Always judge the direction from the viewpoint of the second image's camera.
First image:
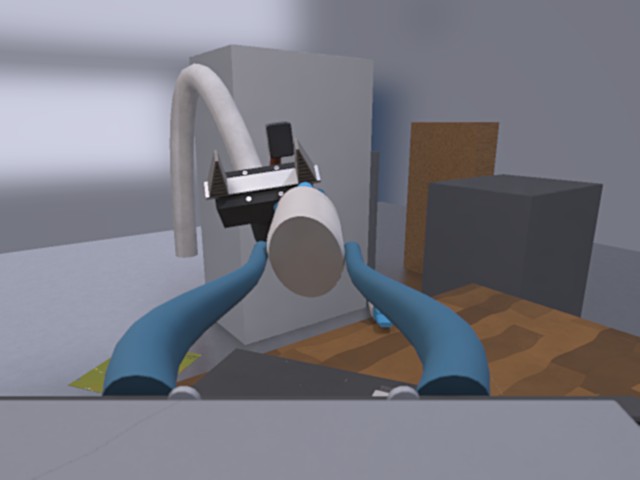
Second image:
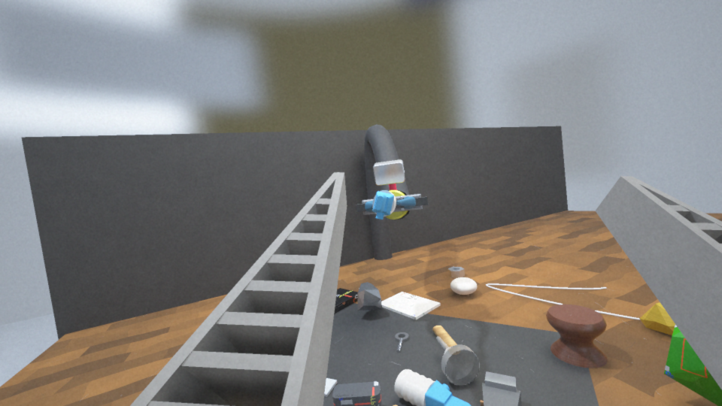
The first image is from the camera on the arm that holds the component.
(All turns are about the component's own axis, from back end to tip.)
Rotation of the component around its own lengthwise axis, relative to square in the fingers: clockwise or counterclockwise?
Clockwise
